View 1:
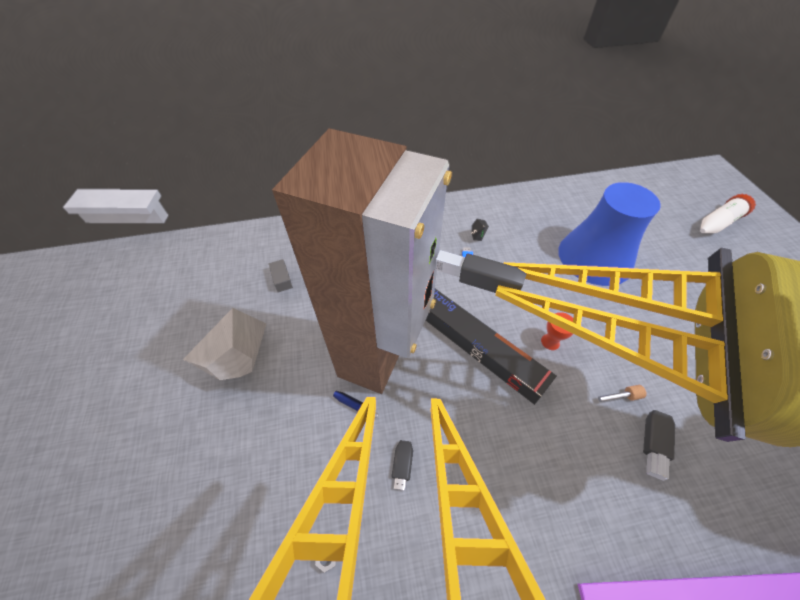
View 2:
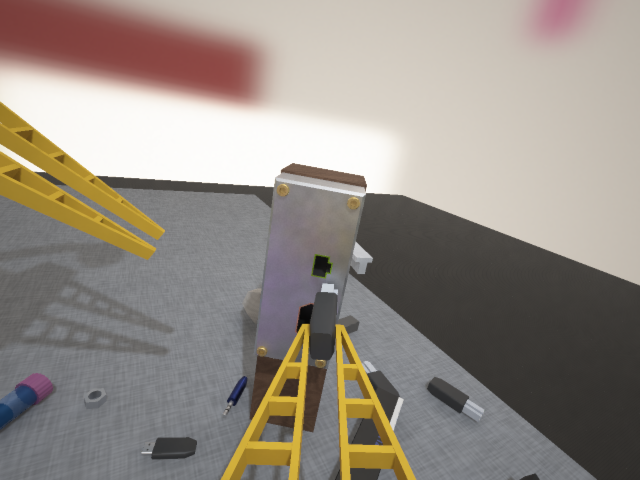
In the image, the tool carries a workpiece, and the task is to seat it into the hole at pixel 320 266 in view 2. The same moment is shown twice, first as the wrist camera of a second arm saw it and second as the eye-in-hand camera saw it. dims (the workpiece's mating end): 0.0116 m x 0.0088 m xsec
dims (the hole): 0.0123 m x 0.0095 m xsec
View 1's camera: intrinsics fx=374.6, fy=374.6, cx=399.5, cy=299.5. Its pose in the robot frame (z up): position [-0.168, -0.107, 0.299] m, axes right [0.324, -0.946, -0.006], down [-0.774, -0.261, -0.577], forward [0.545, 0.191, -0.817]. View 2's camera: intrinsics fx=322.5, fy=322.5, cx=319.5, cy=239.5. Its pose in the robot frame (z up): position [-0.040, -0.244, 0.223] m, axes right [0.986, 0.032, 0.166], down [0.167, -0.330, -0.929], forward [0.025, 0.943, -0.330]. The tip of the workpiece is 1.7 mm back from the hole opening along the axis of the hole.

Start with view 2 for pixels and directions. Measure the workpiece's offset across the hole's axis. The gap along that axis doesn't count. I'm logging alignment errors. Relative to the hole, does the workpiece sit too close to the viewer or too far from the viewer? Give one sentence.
It sits too far from the viewer.
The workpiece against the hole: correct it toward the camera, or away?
toward the camera
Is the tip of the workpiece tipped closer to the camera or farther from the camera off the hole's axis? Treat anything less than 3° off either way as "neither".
neither
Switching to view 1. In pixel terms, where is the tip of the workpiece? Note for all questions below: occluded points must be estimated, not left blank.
[437, 260]
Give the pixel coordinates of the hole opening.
[432, 250]
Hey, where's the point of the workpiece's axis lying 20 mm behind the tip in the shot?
[471, 270]
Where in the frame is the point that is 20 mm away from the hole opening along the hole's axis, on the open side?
[468, 261]
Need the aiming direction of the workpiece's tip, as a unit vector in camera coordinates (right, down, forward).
[-0.93, -0.30, 0.22]
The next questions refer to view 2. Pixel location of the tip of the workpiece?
[328, 292]
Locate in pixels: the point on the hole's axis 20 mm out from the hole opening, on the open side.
[317, 282]
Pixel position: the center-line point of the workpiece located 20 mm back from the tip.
[325, 311]
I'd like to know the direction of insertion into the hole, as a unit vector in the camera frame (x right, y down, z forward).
[0.09, -0.32, 0.94]
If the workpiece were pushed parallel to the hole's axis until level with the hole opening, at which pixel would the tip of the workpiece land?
[328, 291]
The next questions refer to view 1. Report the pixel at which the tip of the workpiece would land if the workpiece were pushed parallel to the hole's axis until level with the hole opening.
[434, 259]
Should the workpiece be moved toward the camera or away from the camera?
toward the camera
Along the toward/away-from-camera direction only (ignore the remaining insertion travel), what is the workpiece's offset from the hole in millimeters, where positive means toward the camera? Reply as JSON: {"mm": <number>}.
{"mm": -15.5}
